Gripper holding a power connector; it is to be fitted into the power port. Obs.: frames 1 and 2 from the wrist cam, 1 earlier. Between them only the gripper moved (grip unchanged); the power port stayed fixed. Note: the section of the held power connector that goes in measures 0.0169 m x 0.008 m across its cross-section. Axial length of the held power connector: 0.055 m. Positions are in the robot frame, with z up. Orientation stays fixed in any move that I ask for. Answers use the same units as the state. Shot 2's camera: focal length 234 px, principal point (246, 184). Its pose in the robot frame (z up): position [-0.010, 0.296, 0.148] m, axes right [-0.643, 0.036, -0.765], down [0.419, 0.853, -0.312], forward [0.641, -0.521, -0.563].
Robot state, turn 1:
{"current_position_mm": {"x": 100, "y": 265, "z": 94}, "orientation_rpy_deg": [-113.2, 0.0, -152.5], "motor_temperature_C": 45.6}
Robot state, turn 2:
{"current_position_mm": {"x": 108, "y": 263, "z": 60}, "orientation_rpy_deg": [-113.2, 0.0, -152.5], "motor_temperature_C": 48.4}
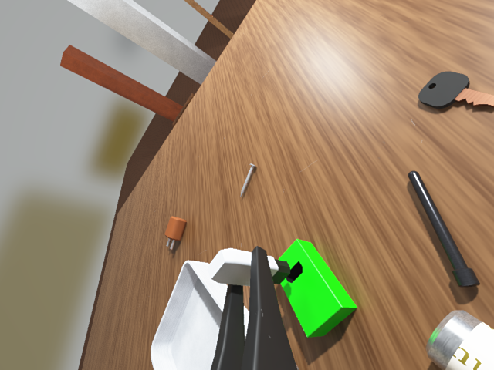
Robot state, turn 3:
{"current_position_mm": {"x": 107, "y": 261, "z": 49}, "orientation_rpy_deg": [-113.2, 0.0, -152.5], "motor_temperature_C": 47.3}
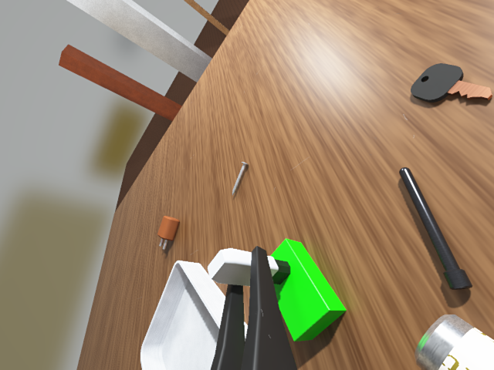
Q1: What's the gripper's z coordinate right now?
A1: 49 mm
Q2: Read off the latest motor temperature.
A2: 47.3 C
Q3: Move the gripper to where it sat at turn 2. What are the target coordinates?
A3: {"x": 108, "y": 263, "z": 60}
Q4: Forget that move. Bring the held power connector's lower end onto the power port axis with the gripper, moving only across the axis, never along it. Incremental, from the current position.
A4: {"x": 0, "y": 0, "z": 0}
